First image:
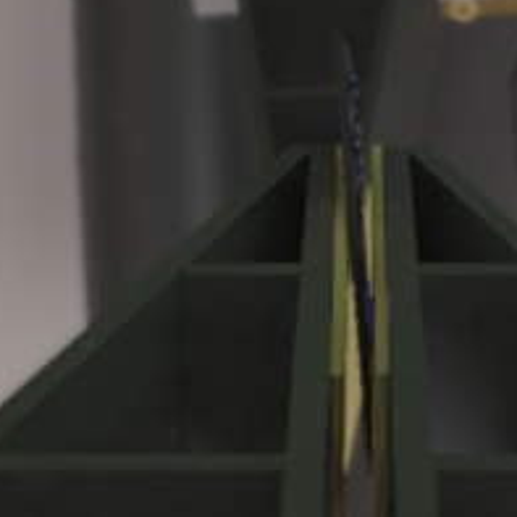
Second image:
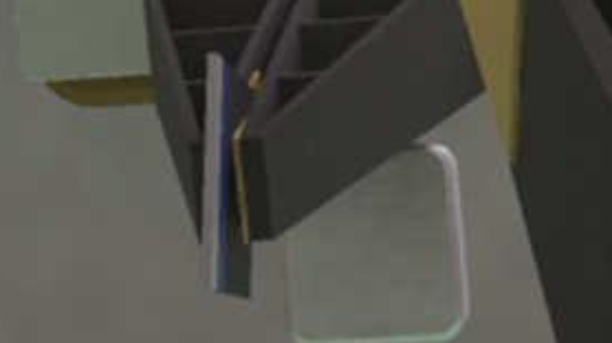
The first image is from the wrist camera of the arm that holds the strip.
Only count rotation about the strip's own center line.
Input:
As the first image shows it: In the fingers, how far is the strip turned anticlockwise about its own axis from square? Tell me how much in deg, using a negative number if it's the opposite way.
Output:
+4
